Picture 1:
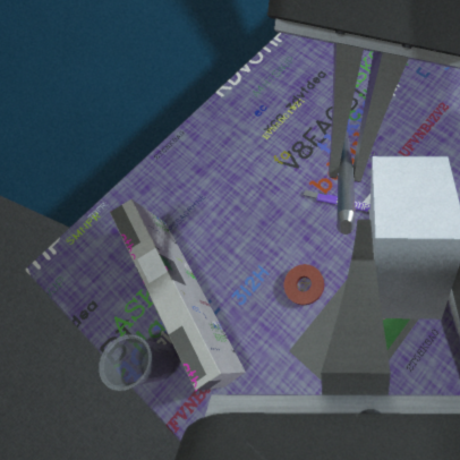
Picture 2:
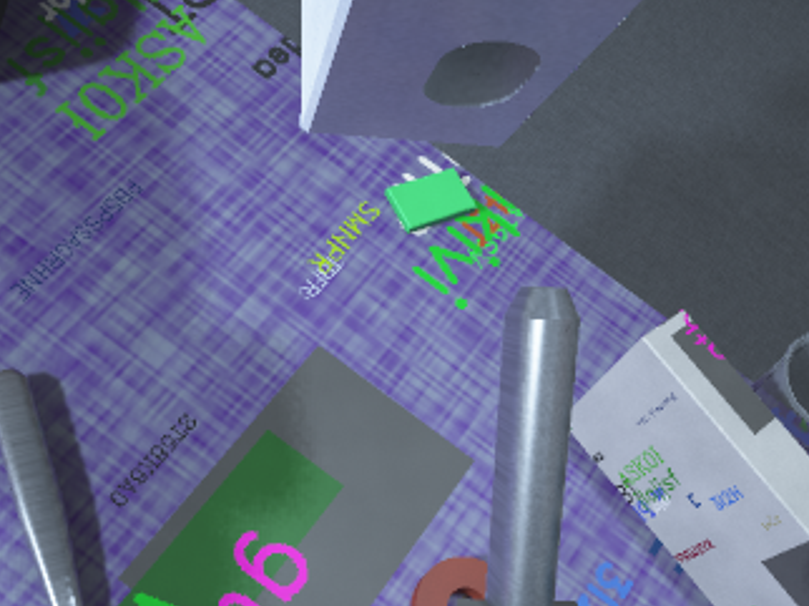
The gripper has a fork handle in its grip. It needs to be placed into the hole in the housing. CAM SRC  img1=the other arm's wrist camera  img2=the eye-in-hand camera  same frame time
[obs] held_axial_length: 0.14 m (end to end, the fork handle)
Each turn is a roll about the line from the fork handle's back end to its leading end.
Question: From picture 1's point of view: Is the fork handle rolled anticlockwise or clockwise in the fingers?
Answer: Anticlockwise

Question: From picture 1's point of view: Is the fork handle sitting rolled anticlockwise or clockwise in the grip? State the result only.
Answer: Anticlockwise

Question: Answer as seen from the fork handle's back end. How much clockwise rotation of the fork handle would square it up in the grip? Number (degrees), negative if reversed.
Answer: -9
